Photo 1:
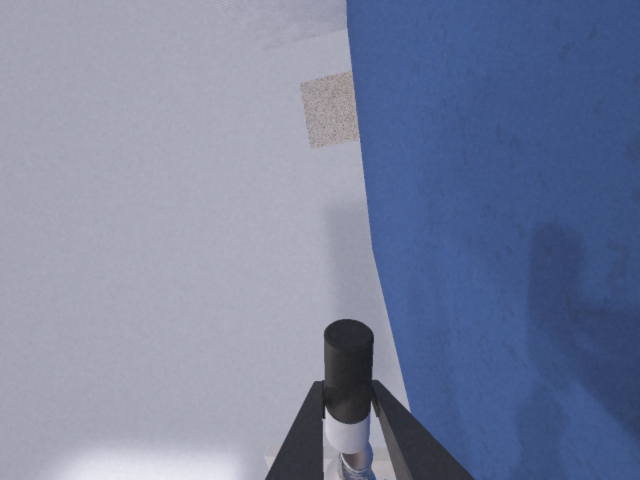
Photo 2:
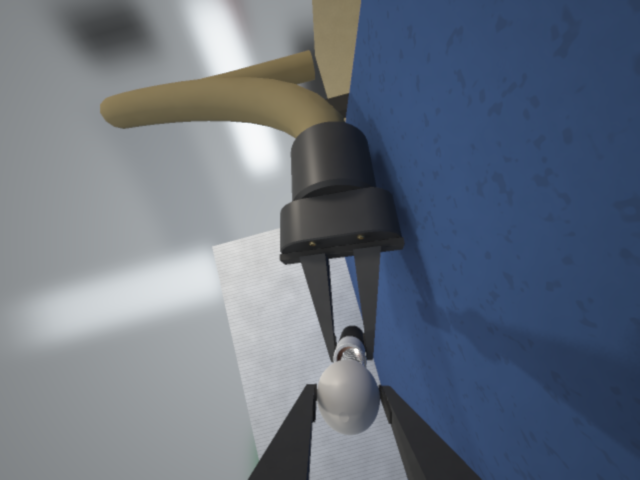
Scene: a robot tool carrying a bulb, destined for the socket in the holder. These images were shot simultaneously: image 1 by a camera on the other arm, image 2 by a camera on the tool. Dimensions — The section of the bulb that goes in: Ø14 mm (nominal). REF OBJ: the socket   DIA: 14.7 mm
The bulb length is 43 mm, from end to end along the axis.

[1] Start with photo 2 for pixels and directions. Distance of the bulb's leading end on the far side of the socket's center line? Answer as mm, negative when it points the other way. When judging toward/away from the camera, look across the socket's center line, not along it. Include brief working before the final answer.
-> Photo 2: leading end at [354, 360], socket at [349, 359]
Photo 1: leading end at [356, 449], socket at [347, 429]
Let g be the gap along the axis, d the offset away from photo 2's camera, and s the offset to the right in photo 2
s ≈ 2.8 mm
In photo 2 it looks -0.6 mm out along the axis: 0.34 g + 0.94 d - 0.02 s = -0.6
In photo 1 it looks 6.2 mm out along the axis: 0.6 g - 0.74 d - 0.32 s = 6.2
Solving: g = 7.7 mm, d = -3.4 mm
So: -3.4
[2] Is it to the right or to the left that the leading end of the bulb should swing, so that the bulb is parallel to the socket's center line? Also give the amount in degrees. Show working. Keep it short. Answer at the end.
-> Leading end at [354, 360]
30 mm back along its center line: [347, 394]
If it were straight, that would be at [351, 386]
The difference has a component of 2.5 px to the left
At about 2.44 px/mm, that's 2.5 / 2.44 = 1.0 mm
Its rear end leans asin(1.0 / 30) = 2° that way, so its leading end points to the right
So: 2 deg left
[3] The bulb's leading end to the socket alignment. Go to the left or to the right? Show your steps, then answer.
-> Leading end at [354, 360], socket at [349, 359]
Gap along the axis ≈ 7.7 mm
Pushed straight in, it lands at [354, 355]
Its miss has a component of 4.9 px to the right
Scale that way ≈ 1.77 px/mm
Offset = 4.9 / 1.77 = 2.8 mm
So: left
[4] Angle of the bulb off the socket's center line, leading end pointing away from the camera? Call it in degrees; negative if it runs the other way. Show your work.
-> If it were straight, the bulb would be seen about 20° from end-on
It's seen about 27° from end-on
Its rear end leans 27 - 20 = 7° further from the camera, so its leading end points nearer to the camera
So: -7
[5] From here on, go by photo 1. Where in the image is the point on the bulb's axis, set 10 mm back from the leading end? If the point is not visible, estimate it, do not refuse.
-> [354, 464]
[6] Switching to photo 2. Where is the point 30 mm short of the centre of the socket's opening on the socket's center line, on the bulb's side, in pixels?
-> [345, 384]
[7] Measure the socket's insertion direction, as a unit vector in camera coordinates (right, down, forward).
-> [0.18, 0.13, 0.98]
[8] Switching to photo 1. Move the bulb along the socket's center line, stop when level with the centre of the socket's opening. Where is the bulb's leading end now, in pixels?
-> [356, 435]
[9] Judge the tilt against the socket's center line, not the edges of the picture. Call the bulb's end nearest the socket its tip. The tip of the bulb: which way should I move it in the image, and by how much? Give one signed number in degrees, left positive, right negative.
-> 5°
